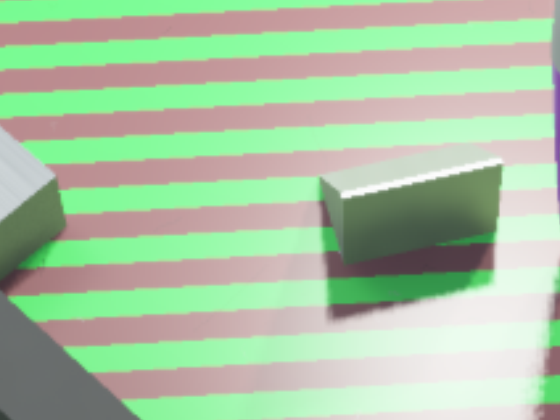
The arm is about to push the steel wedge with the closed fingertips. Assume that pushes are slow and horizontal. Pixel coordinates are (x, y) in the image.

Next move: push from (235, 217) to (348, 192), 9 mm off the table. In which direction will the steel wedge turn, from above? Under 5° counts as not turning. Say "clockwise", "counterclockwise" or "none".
clockwise
